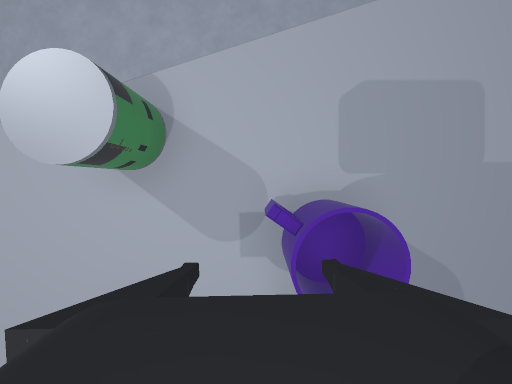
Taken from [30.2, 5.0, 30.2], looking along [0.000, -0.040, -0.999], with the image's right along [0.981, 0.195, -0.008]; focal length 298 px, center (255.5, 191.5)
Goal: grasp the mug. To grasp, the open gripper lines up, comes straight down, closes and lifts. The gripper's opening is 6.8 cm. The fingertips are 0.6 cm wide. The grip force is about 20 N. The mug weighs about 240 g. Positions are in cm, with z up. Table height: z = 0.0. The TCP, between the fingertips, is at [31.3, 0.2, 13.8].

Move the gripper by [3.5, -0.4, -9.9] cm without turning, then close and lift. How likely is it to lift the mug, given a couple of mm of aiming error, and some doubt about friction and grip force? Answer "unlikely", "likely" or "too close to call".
likely

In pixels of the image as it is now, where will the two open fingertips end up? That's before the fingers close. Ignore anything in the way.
[259, 248] and [336, 246]

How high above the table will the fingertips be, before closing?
4.0 cm

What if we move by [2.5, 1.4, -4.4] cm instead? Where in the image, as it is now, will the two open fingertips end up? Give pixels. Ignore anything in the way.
[251, 238] and [348, 235]

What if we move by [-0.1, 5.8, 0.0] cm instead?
[217, 167] and [342, 164]

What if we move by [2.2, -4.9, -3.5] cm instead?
[227, 330] and [327, 328]

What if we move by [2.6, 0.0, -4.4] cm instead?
[248, 258] and [345, 256]
